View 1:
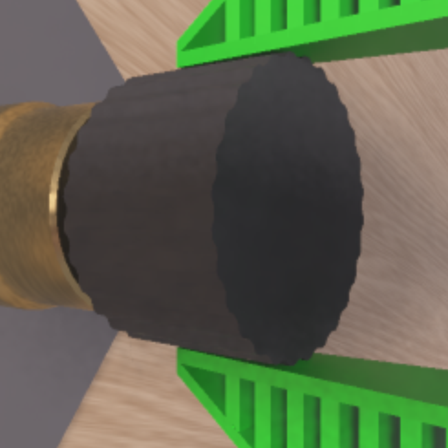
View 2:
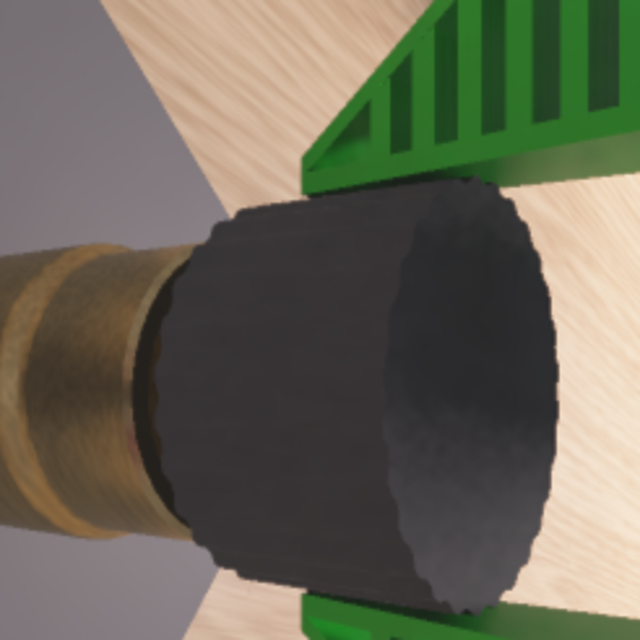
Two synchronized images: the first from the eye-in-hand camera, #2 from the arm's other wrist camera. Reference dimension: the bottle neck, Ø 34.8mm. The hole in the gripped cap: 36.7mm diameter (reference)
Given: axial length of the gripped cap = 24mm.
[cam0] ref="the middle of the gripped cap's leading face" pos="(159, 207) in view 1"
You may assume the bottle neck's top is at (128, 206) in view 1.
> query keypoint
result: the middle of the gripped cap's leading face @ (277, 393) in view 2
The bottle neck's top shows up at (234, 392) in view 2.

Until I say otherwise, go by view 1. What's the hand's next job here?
Tilt the gripped cap's tail end 2 degrees away from the camera, pivoting on its leading end. Then guide it straight on.
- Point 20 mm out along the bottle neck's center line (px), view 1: (237, 207)
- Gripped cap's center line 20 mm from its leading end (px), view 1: (273, 208)
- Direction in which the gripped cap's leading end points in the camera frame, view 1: [-0.72, 0.00, 0.69]
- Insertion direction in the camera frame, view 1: [-0.75, 0.00, 0.66]
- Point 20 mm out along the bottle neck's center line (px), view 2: (389, 394)
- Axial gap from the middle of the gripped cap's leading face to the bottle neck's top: 6.0 mm
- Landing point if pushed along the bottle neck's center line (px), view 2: (234, 392)
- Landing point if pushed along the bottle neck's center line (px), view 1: (129, 206)
